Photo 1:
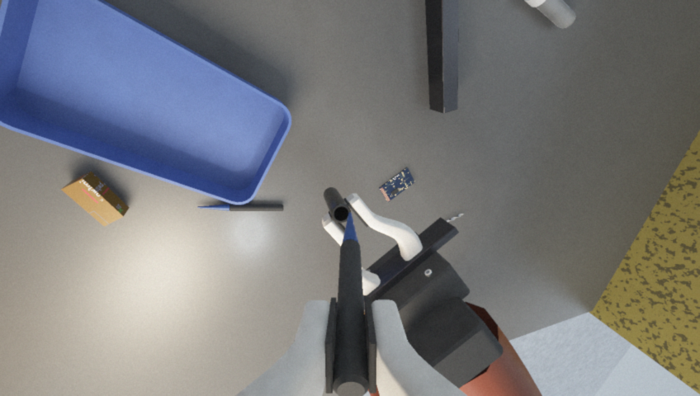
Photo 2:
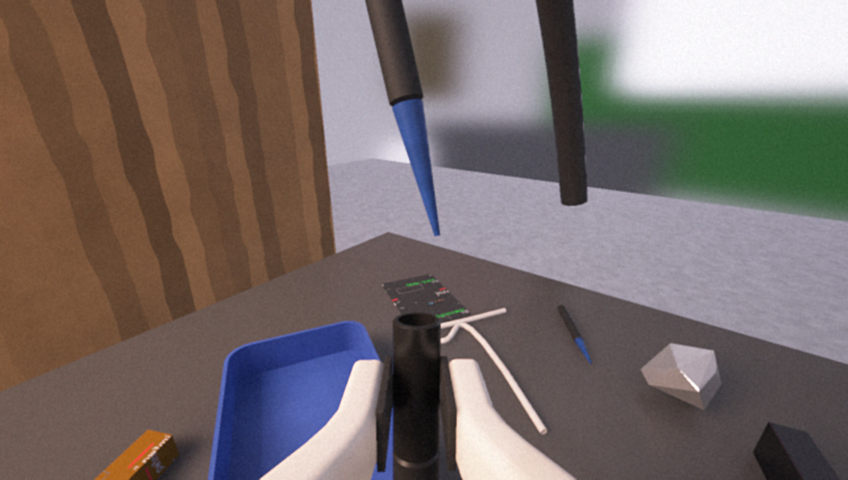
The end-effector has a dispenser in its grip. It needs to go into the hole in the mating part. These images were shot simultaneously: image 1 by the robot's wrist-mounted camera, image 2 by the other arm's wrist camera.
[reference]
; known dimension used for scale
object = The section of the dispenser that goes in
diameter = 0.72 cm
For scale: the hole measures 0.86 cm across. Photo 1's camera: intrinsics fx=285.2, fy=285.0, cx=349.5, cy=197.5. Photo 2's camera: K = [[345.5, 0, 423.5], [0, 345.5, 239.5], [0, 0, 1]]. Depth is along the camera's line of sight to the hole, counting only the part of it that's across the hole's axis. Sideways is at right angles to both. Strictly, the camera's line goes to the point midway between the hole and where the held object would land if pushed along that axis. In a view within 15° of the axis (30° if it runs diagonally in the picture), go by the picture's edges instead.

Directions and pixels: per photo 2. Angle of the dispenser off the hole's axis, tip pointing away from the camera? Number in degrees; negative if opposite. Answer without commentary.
0
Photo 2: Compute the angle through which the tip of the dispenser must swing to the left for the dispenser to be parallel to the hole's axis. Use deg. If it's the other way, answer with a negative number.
14
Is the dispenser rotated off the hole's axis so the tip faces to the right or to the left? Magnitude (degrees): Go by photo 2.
14° right
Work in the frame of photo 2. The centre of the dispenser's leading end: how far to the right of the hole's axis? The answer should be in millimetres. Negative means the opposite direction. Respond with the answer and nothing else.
5
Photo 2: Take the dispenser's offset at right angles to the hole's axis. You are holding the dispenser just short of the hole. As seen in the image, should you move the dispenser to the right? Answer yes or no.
No
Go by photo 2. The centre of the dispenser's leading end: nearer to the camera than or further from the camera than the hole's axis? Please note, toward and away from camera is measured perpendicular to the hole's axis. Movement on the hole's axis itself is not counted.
further
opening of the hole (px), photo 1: [341, 213]
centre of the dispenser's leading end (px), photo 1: [350, 213]
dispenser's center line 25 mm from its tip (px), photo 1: [350, 239]
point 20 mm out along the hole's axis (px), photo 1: [347, 225]
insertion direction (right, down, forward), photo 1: [-0.19, -0.24, 0.95]
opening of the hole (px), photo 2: [416, 319]
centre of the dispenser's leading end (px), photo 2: [437, 235]
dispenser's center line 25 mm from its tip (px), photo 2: [412, 128]
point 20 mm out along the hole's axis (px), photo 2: [417, 232]
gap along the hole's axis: 19 mm
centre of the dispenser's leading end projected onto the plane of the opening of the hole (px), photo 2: [436, 314]
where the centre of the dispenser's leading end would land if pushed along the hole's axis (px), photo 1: [343, 203]
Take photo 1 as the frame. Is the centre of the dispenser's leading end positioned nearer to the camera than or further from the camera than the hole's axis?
nearer
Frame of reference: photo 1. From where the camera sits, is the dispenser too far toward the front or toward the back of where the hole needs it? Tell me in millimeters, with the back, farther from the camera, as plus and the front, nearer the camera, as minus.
-4 mm
